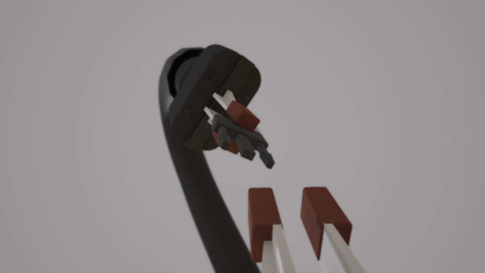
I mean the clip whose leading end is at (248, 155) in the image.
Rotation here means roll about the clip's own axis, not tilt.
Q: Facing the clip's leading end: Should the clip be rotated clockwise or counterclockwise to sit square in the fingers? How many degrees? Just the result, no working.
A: 7° clockwise
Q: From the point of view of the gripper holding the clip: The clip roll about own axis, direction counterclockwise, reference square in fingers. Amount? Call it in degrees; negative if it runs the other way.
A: -7
